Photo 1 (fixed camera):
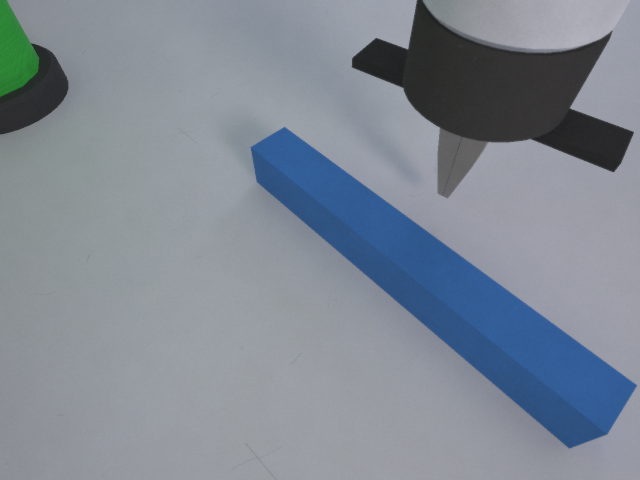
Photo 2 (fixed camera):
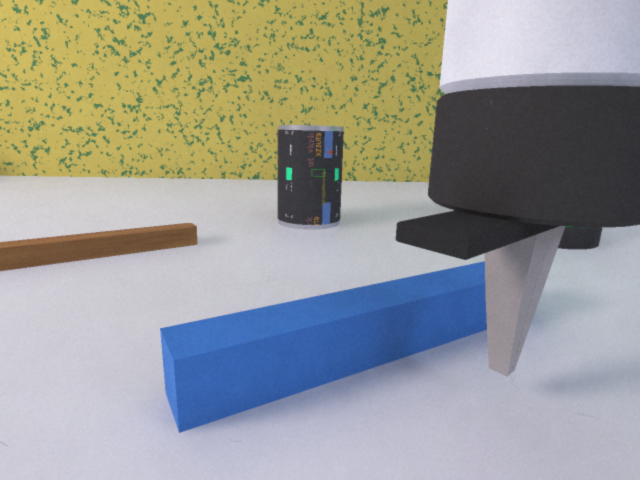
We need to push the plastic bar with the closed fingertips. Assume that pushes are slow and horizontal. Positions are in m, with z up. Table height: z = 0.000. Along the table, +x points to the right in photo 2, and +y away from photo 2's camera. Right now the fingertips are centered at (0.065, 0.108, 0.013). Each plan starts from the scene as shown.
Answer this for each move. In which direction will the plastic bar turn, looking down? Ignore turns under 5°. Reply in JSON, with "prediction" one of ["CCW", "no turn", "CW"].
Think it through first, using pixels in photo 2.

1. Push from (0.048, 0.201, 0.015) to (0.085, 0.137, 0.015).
Center of mass: (389, 319)
Path: (410, 282) to (518, 333)
Looking along the push, its line passes 0.046 m left of the center of mass.
Pushing on the left turns it clockwise.
Answer: {"prediction": "CW"}

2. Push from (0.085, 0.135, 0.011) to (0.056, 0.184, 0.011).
Center of mass: (389, 319)
Path: (517, 342) to (429, 299)
Looking along the push, its line passes 0.044 m right of the center of mass.
Pushing on the right turns it counterclockwise.
Answer: {"prediction": "CCW"}

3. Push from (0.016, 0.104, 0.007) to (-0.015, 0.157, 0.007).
Center of mass: (389, 319)
Path: (380, 385) to (307, 322)
Looking along the push, its line passes 0.031 m left of the center of mass.
Pushing on the left turns it clockwise.
Answer: {"prediction": "CW"}

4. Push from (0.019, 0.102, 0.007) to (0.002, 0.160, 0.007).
Center of mass: (389, 319)
Path: (390, 389) to (340, 321)
Looking along the push, its line passes 0.020 m left of the center of mass.
Pushing on the left turns it clockwise.
Answer: {"prediction": "CW"}

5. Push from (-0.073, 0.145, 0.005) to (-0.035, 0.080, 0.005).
Center of mass: (389, 319)
Path: (192, 334) to (245, 429)
Looking along the push, its line passes 0.087 m right of the center of mass.
Pushing on the right turns it counterclockwise.
Answer: {"prediction": "CCW"}

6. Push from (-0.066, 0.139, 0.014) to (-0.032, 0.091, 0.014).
Center of mass: (389, 319)
Path: (202, 324) to (256, 389)
Looking along the push, its line passes 0.081 m right of the center of mass.
Pushing on the right turns it counterclockwise.
Answer: {"prediction": "CCW"}
